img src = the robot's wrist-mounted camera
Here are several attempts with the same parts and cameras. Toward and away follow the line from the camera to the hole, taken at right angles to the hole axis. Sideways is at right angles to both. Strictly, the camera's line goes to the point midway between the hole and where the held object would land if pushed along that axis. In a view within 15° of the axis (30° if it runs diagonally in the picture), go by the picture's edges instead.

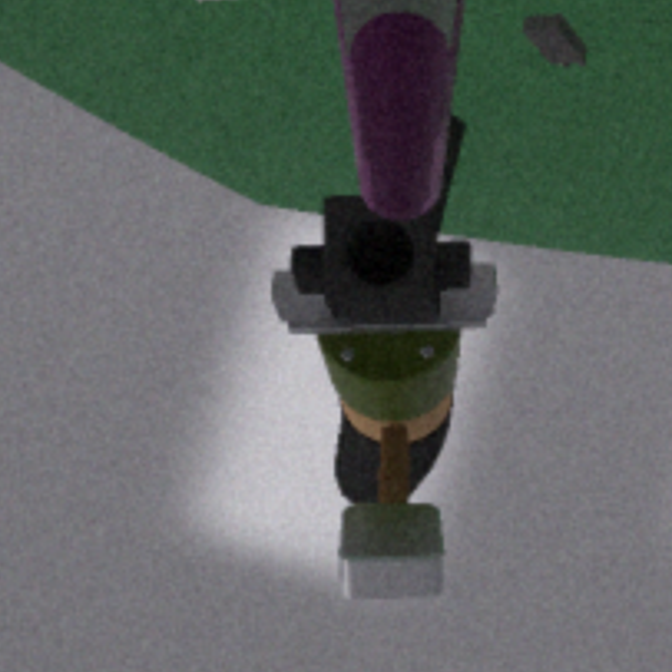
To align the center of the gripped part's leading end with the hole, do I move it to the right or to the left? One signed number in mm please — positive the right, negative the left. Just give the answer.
-8.8
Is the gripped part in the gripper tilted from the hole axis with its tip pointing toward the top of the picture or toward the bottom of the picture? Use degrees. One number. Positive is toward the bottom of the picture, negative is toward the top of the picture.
6

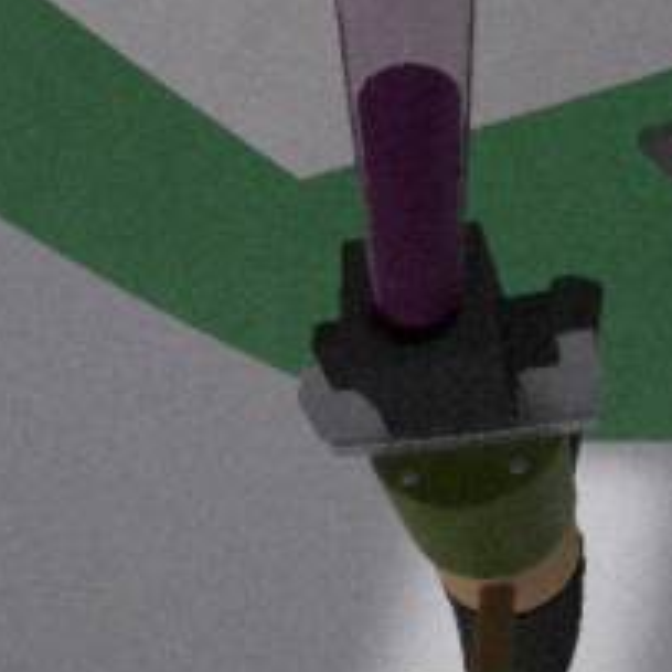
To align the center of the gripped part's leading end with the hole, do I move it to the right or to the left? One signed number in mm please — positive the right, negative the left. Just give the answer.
-2.0

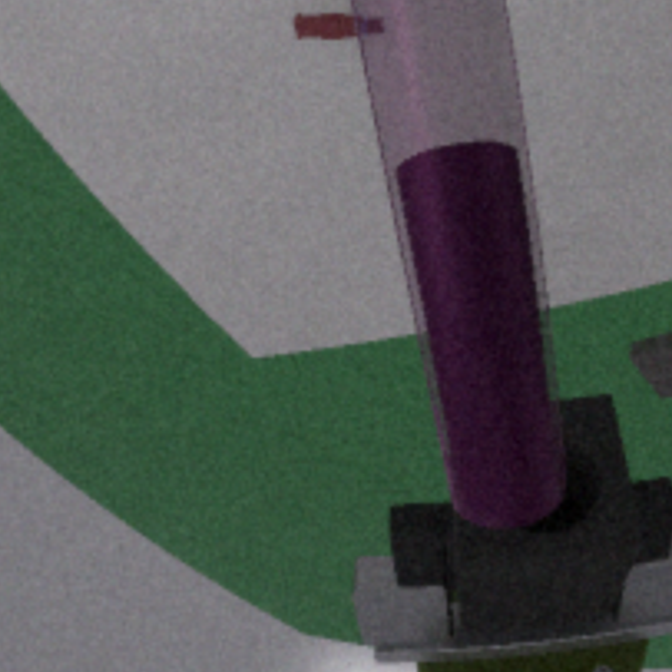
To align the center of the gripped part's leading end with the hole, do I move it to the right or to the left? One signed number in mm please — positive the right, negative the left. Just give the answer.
6.9
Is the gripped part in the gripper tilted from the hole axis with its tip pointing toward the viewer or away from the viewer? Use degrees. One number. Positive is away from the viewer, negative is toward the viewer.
-20

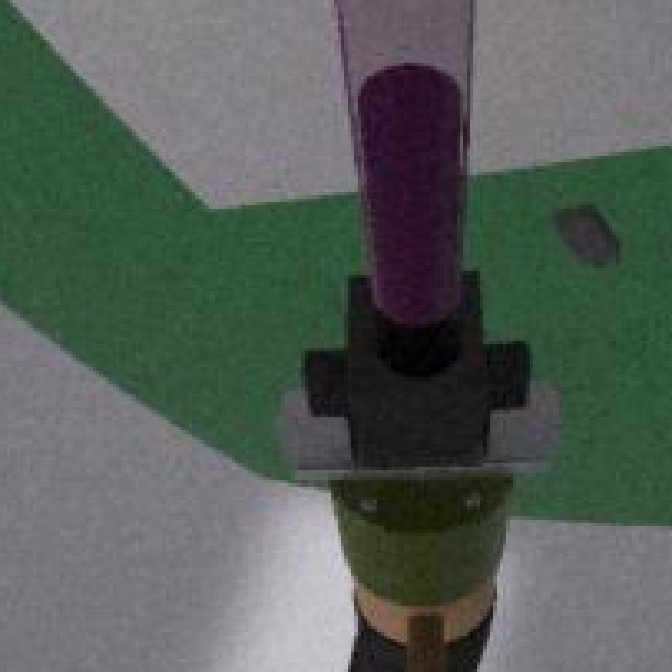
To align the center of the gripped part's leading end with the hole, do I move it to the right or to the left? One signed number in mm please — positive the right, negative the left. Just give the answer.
0.0
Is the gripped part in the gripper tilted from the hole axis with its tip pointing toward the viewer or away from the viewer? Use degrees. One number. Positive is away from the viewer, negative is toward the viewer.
0

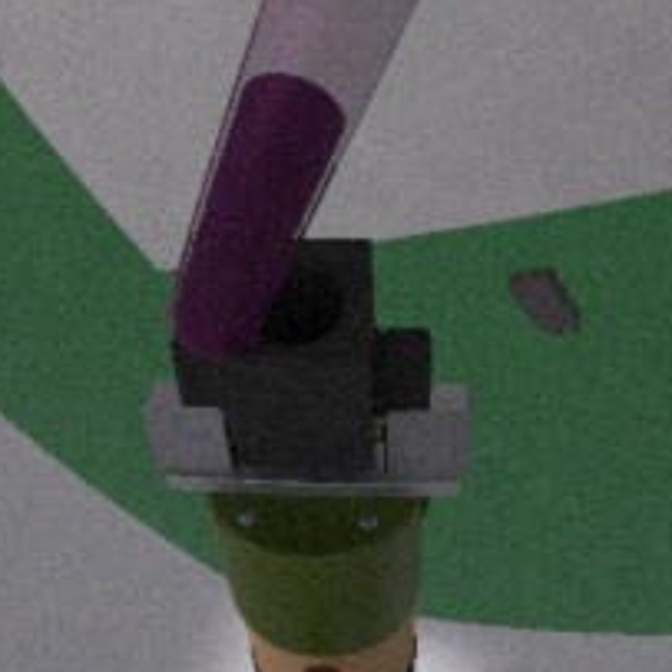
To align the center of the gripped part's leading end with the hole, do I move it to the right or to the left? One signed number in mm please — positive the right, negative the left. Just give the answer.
19.9

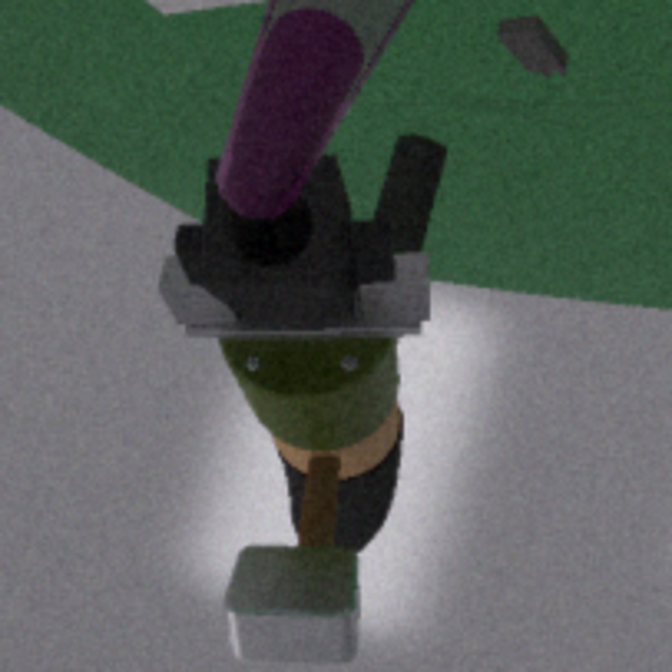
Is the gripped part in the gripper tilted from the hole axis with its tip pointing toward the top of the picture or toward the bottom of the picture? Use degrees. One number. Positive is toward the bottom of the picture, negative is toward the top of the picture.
2

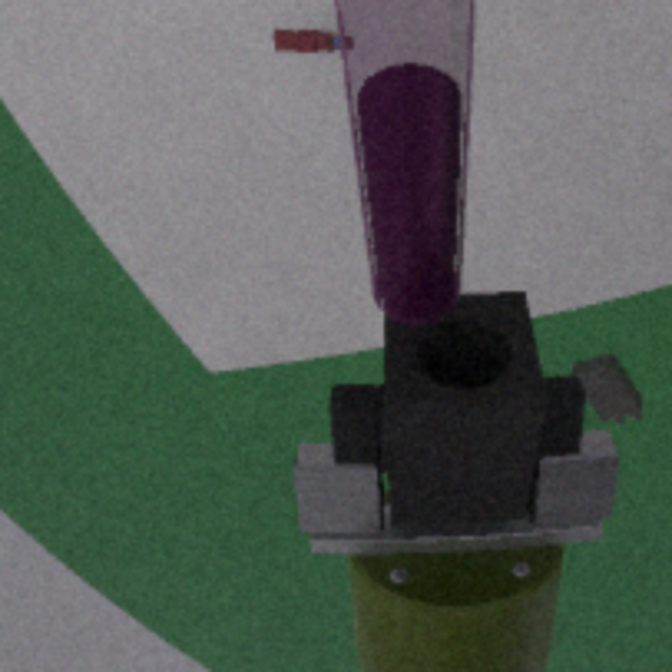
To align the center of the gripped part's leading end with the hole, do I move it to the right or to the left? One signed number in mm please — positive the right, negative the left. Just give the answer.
12.0
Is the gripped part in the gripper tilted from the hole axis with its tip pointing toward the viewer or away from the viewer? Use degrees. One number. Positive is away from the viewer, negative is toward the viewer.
18

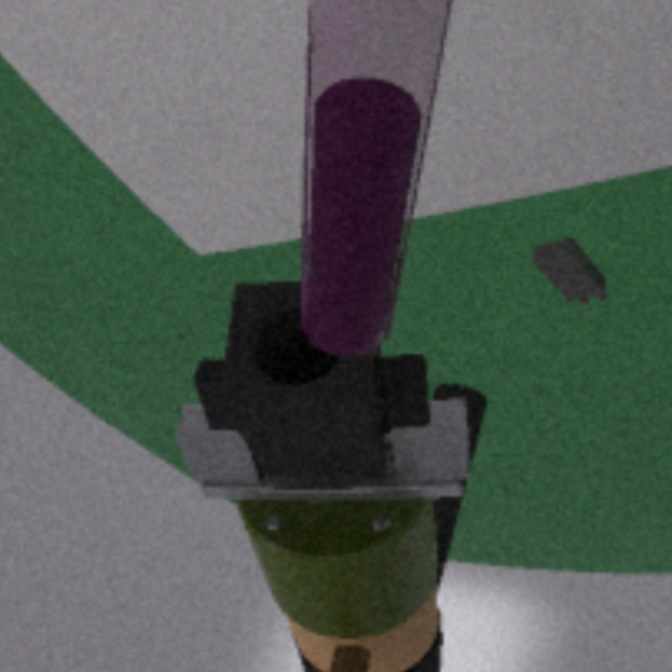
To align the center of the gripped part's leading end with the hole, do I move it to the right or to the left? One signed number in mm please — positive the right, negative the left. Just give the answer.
-13.6
